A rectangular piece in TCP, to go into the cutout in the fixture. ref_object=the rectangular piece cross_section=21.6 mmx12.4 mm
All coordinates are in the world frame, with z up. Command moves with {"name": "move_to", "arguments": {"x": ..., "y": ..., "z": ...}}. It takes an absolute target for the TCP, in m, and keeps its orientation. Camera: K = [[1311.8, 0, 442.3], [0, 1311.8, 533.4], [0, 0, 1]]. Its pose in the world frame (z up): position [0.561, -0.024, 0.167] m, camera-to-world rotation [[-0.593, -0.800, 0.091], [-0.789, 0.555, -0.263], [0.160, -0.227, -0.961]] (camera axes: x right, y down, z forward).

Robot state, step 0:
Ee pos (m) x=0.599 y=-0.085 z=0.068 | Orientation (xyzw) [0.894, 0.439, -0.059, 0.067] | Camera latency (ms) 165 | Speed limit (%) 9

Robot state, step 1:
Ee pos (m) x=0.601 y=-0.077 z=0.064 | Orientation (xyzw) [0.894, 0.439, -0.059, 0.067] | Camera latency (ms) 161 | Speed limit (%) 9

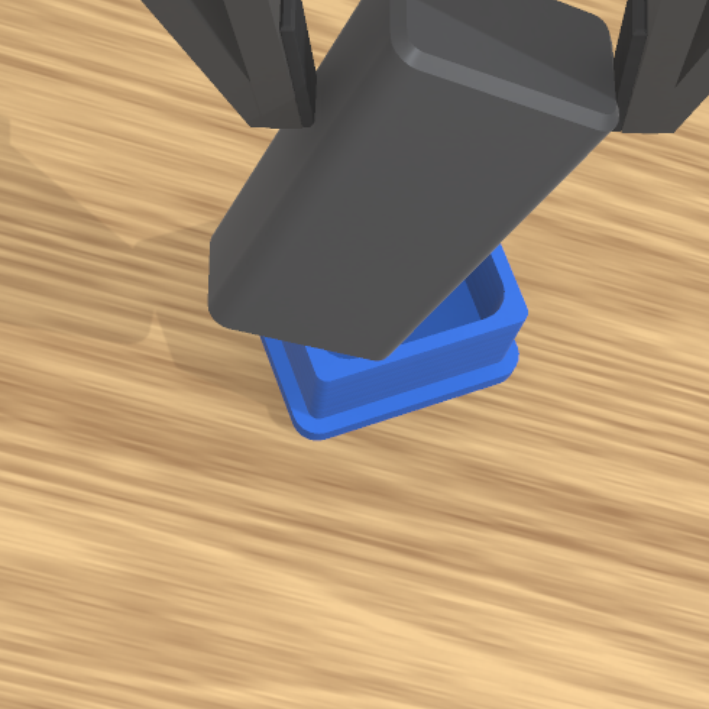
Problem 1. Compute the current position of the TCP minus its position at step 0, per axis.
x=0.002 y=0.008 z=-0.004
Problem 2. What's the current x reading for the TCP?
0.601
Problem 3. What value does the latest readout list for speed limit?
9%
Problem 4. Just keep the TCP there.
{"name": "move_to", "arguments": {"x": 0.601, "y": -0.077, "z": 0.064}}
